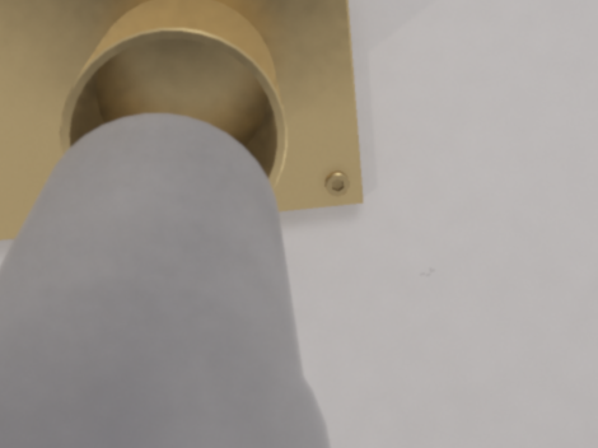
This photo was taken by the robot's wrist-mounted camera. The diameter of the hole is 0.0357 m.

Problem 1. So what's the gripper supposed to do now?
It's lined up and straight, so guide it straight in.
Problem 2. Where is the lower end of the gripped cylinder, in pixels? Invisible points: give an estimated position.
(158, 230)
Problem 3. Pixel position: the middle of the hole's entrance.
(173, 140)
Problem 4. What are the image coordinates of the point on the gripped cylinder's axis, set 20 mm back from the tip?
(146, 298)
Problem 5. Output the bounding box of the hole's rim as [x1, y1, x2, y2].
[69, 38, 277, 237]
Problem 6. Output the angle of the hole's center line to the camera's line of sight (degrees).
17
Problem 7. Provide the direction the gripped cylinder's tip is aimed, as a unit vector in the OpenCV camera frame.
[-0.04, -0.22, 0.98]
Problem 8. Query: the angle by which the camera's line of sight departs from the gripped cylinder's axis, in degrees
22
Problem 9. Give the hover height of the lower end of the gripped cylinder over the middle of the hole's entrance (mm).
41
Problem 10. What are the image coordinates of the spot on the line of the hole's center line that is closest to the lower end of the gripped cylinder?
(157, 230)
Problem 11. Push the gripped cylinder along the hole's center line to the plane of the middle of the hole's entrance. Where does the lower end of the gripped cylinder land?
(174, 139)
